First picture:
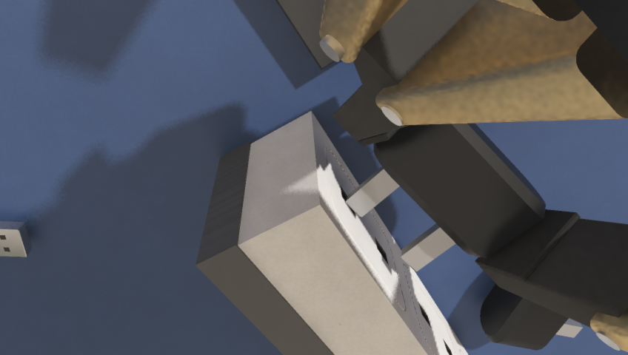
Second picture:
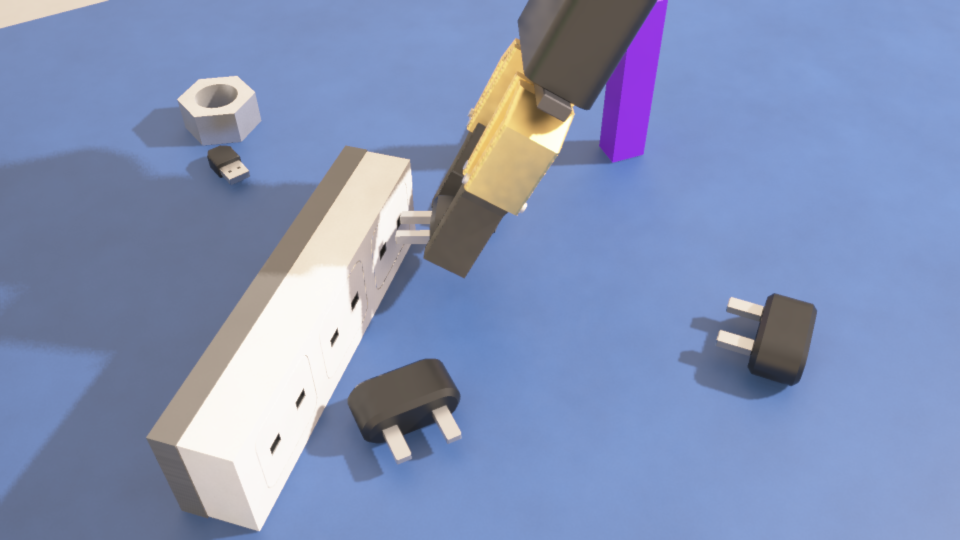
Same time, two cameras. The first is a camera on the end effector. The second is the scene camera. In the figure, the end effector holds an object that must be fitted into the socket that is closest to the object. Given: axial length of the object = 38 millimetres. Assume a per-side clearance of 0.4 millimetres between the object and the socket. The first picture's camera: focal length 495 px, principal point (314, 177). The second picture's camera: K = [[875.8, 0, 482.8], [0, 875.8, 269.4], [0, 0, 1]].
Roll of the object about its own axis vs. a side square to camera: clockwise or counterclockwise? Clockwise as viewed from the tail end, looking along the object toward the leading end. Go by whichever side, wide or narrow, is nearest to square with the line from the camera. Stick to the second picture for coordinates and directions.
counterclockwise
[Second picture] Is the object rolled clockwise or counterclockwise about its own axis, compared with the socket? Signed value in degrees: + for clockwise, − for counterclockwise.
17.7
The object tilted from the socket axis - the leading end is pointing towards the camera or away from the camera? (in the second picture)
towards
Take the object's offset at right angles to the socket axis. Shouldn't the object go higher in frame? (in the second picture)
No
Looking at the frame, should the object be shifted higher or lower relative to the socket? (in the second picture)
Lower
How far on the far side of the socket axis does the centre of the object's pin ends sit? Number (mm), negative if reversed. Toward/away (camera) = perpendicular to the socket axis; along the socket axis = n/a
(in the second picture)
-4.4
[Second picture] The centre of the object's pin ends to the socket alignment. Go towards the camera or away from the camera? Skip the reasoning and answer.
away
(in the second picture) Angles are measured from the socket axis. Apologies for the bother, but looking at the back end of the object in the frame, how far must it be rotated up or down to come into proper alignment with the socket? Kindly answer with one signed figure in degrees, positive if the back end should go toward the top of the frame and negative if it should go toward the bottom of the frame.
-12.3°
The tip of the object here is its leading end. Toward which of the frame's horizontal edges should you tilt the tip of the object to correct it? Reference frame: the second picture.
Toward the top edge
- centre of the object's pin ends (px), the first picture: (380, 234)
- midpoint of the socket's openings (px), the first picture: (365, 226)
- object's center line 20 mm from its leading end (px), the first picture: (436, 190)
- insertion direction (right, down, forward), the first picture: [-0.86, 0.44, 0.24]
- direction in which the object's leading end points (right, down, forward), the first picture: [-0.68, 0.62, 0.38]
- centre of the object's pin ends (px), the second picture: (398, 227)
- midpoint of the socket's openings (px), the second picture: (391, 235)
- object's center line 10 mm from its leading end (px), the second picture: (419, 227)
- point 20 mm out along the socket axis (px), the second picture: (431, 244)
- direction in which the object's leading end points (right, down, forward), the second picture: [-1.00, 0.01, 0.01]
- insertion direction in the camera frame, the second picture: [-0.96, -0.21, 0.21]
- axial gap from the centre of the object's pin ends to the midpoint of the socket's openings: 4.0 mm
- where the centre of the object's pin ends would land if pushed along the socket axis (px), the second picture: (390, 225)
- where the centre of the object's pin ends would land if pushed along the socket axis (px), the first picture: (368, 240)
